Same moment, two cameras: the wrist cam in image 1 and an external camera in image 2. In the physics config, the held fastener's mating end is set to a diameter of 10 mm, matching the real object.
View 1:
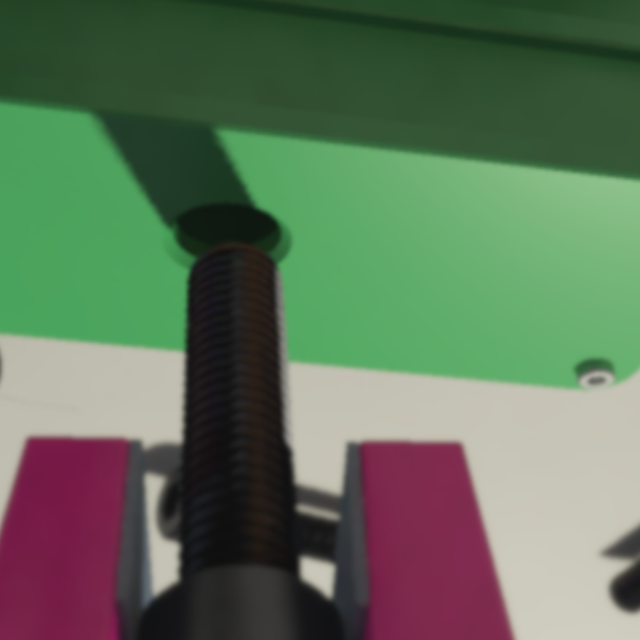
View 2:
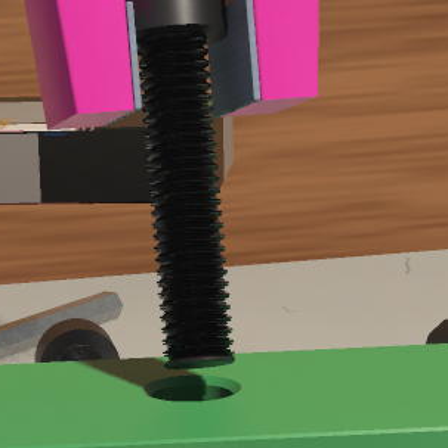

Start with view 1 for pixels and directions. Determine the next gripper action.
Tilt the held fastener's tail end 21 degrees to the far side, pivoting on its tip. Move the held fastener 1 mm left and 2 mm to the near side. Then guide it straight in.
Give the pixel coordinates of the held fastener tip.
(234, 279)
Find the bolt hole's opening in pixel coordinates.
(227, 241)
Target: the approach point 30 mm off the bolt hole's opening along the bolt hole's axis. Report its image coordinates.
(220, 513)
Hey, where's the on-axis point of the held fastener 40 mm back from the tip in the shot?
(239, 582)
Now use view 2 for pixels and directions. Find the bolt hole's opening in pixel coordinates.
(191, 388)
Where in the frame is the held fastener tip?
(200, 365)
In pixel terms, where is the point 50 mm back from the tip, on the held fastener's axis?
(168, 3)
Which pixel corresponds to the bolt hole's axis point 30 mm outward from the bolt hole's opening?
(186, 170)
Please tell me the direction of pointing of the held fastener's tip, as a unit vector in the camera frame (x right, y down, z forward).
[0.08, 0.99, -0.07]
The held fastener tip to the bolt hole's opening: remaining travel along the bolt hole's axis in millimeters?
4 mm
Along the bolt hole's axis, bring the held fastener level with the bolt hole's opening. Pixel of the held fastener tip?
(200, 390)
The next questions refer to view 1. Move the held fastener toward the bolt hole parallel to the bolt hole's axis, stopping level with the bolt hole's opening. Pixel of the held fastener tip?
(235, 250)
